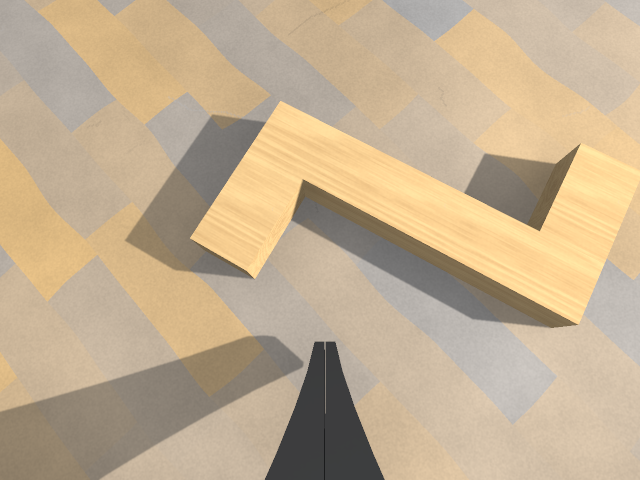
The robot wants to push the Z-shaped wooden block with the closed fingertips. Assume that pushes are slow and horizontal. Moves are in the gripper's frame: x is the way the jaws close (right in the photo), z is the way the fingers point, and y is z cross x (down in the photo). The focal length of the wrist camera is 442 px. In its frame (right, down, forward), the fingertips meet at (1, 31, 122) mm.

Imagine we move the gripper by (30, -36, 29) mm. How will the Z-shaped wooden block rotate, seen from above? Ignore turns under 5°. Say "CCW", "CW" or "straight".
straight
